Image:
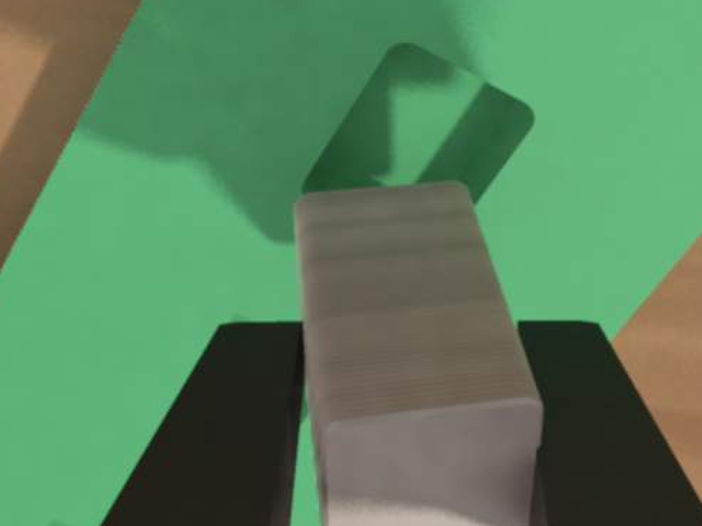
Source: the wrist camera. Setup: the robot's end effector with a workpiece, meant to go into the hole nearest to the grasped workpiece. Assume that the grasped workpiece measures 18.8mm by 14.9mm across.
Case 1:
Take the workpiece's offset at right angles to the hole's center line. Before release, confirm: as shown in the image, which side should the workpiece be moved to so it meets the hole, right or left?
Right
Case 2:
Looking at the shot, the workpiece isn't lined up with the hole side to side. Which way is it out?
Left
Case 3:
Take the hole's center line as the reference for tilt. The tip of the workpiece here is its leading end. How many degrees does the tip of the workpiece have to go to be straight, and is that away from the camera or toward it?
3°, away from the camera
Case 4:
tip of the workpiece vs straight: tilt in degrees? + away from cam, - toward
-3°
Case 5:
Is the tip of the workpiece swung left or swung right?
It's swung left.
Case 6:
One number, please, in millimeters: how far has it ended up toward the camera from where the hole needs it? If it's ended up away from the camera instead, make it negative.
-5 mm
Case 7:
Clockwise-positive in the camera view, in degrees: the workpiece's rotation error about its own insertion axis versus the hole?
-31°
